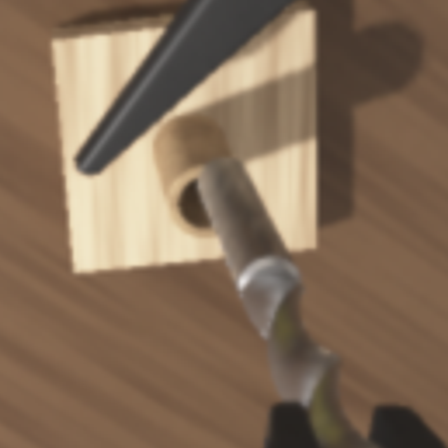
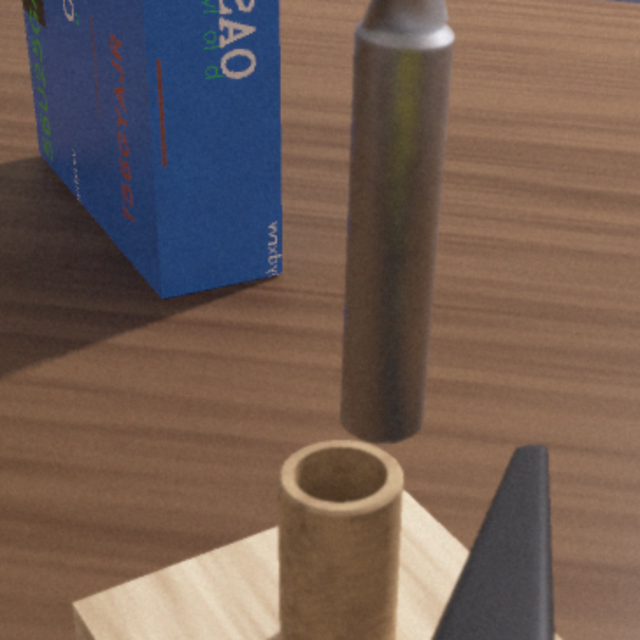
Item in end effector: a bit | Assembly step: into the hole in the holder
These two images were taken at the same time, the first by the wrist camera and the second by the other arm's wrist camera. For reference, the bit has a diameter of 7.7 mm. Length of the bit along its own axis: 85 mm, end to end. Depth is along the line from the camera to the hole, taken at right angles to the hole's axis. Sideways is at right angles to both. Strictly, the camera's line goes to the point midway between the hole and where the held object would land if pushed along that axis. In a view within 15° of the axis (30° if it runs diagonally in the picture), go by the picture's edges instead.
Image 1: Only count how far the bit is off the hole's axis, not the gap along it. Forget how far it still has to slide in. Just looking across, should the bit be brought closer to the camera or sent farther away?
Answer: farther away

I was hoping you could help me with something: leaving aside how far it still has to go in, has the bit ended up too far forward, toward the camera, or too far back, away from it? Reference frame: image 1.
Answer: forward

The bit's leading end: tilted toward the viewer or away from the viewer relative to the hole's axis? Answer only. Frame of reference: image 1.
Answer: Away

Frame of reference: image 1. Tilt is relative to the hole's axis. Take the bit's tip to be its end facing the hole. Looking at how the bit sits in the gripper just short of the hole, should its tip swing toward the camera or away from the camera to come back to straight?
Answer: Its tip should swing 2° toward the camera.
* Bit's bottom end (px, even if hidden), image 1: (223, 179)
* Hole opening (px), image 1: (208, 202)
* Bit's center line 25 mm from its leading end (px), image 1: (252, 246)
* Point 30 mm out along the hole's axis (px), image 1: (238, 289)
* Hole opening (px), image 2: (340, 473)
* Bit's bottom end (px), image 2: (381, 424)
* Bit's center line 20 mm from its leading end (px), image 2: (392, 233)
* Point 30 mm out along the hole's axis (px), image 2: (345, 204)
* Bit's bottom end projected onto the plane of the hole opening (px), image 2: (378, 522)
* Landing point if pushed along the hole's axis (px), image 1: (211, 151)
